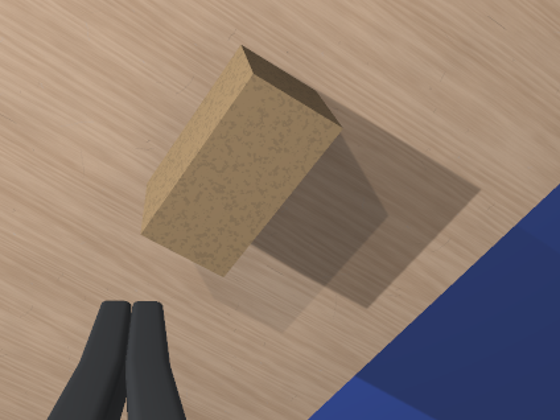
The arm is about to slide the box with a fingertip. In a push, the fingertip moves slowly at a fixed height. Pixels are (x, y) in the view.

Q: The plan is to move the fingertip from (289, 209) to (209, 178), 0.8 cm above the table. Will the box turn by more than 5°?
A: Yes.
